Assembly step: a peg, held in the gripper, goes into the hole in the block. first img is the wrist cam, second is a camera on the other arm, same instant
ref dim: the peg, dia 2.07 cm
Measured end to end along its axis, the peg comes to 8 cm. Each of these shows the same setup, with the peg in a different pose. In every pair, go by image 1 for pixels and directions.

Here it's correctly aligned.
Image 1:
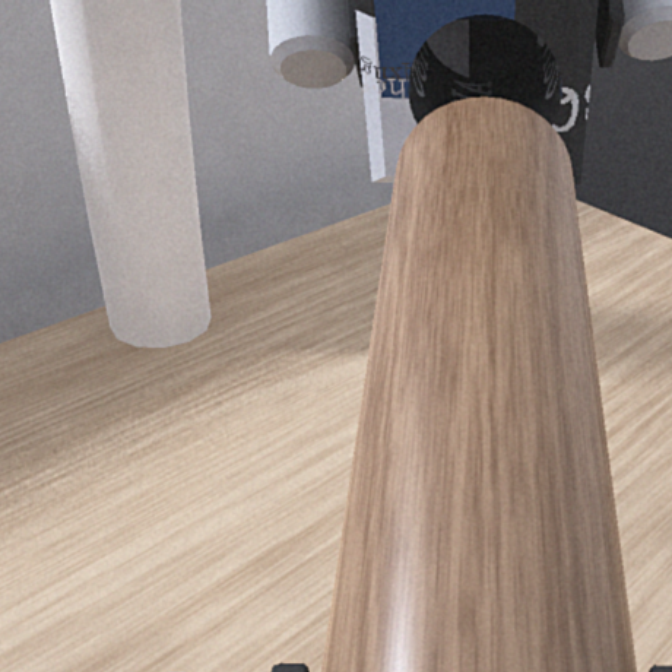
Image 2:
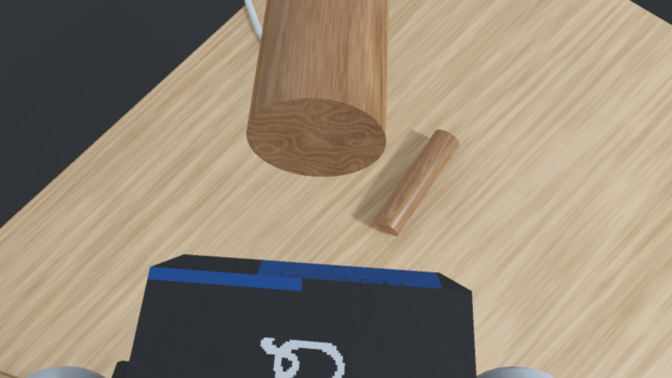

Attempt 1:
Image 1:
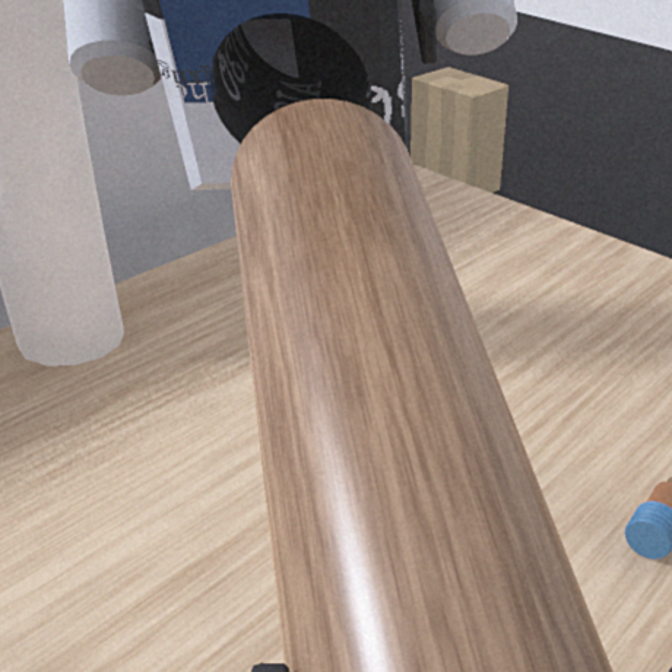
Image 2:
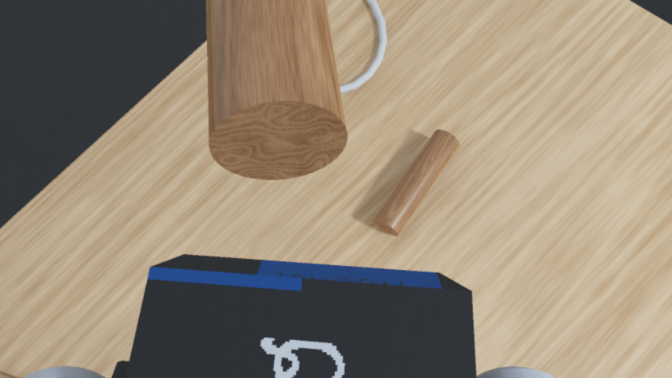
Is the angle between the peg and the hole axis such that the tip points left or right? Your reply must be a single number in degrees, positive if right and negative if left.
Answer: -10

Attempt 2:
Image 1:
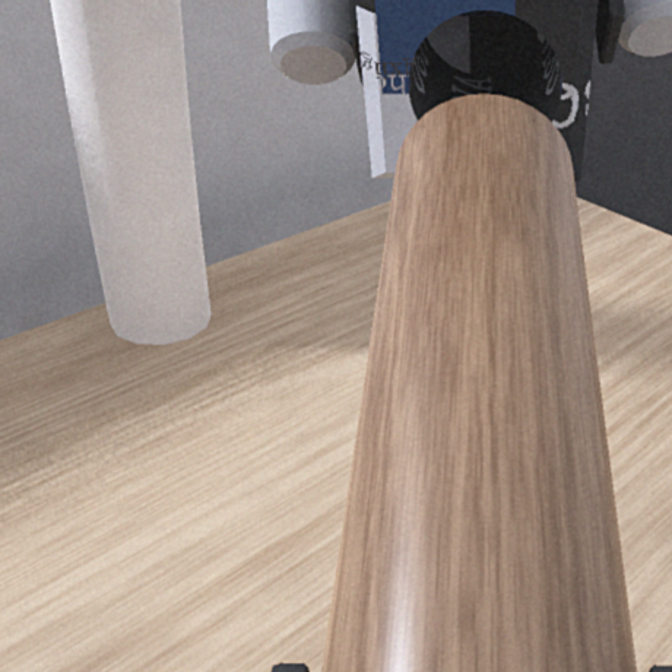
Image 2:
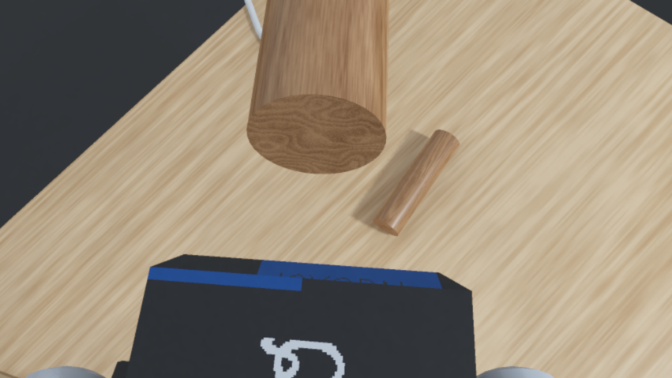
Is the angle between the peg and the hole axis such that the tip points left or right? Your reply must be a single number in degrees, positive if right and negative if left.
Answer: 0
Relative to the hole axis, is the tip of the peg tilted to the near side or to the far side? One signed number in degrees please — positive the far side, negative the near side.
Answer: 0

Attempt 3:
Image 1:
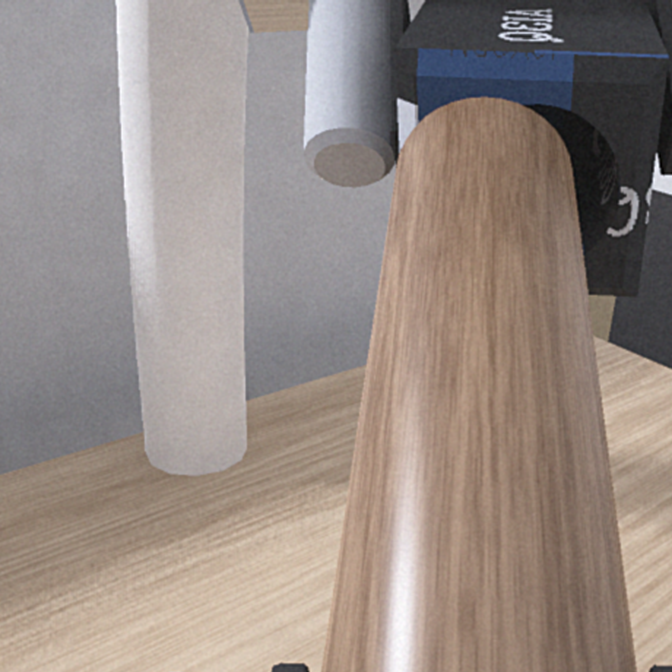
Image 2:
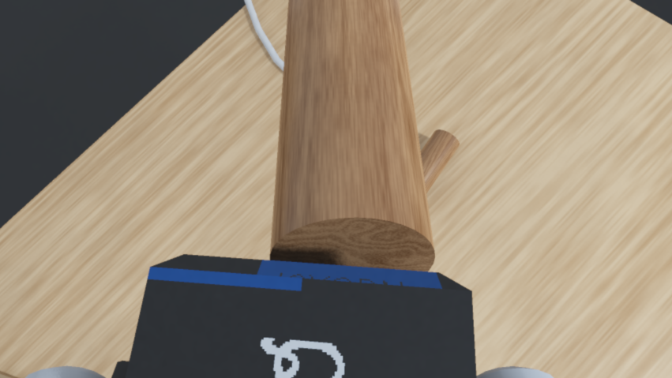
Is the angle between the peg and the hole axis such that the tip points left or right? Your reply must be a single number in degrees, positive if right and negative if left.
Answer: -4
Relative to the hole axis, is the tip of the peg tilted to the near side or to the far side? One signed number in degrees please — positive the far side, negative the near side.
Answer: -9
